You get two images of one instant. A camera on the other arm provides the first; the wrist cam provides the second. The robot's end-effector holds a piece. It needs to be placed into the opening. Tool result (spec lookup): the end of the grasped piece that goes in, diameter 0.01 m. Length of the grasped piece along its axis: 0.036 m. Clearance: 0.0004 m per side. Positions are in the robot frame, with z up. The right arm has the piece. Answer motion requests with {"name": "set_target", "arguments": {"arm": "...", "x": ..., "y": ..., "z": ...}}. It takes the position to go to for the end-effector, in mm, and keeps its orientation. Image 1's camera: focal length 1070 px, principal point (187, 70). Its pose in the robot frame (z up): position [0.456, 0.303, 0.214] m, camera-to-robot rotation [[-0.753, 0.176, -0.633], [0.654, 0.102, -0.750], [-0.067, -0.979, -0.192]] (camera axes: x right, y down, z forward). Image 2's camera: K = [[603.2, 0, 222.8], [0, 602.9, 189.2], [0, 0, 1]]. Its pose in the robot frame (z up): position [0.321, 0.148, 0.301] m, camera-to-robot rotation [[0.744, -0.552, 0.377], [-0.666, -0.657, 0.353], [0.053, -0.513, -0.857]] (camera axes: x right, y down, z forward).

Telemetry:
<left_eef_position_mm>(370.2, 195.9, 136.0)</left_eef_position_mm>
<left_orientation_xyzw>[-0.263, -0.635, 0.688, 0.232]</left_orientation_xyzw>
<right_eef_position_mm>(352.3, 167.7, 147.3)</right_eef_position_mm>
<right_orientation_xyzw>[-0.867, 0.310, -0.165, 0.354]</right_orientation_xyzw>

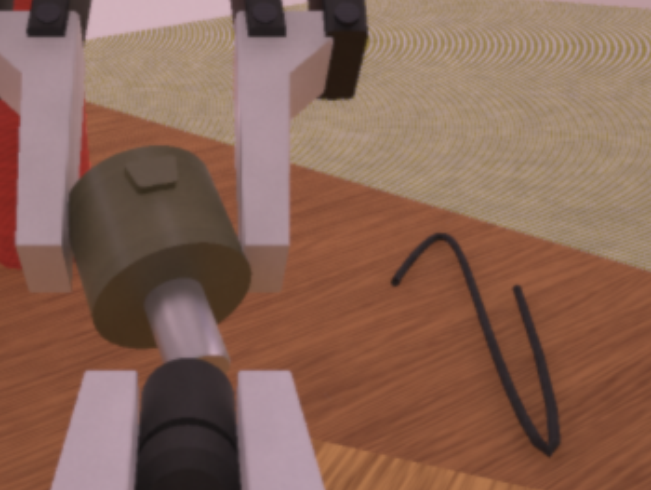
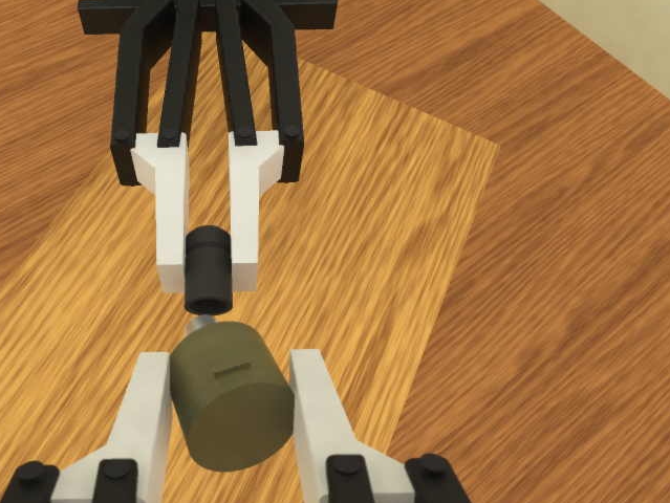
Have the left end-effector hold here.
{"name": "set_target", "arguments": {"arm": "left", "x": 370.2, "y": 195.9, "z": 136.0}}

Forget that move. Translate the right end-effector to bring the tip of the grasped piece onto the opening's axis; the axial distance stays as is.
{"name": "set_target", "arguments": {"arm": "right", "x": 353.8, "y": 166.4, "z": 147.0}}
